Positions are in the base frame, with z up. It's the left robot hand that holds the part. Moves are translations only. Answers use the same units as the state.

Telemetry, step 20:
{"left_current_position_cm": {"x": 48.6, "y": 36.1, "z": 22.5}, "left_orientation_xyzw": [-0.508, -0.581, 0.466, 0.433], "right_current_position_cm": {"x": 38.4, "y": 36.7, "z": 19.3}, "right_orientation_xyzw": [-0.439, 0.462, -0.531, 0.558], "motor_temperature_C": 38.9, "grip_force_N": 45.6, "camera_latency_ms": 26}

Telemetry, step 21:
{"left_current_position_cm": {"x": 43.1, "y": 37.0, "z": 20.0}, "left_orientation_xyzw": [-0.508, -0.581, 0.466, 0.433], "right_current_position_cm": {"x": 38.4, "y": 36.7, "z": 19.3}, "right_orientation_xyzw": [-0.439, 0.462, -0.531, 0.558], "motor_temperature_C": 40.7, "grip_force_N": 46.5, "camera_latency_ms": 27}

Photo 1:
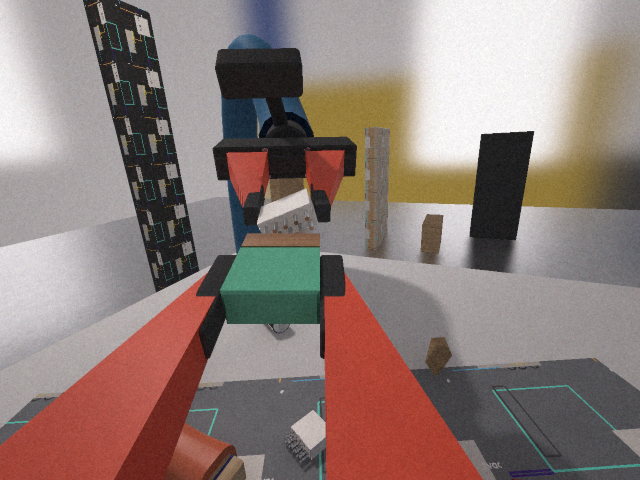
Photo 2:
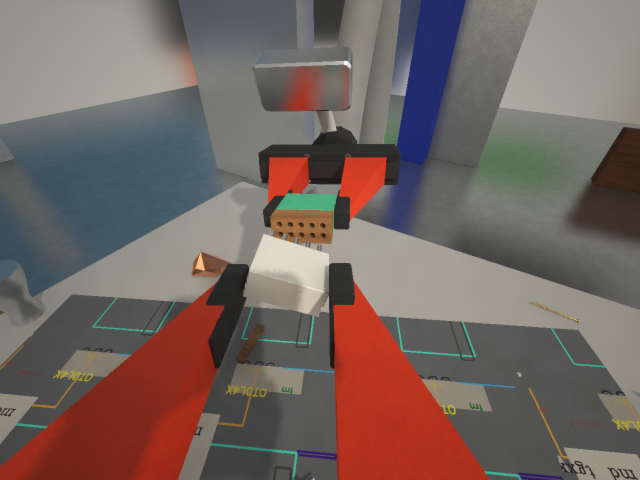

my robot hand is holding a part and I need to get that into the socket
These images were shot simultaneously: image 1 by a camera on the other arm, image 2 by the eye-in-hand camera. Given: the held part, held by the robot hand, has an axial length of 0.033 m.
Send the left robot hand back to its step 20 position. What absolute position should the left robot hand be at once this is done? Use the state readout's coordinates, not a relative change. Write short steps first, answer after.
Now at {"x": 43.1, "y": 37.0, "z": 20.0}
Move by {"x": 5.5, "y": -0.9, "z": 2.5}
x: 43.1 + 5.5 = 48.6
y: 37.0 - 0.9 = 36.1
z: 20.0 + 2.5 = 22.5
Answer: {"x": 48.6, "y": 36.1, "z": 22.5}
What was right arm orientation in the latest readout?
[-0.439, 0.462, -0.531, 0.558]
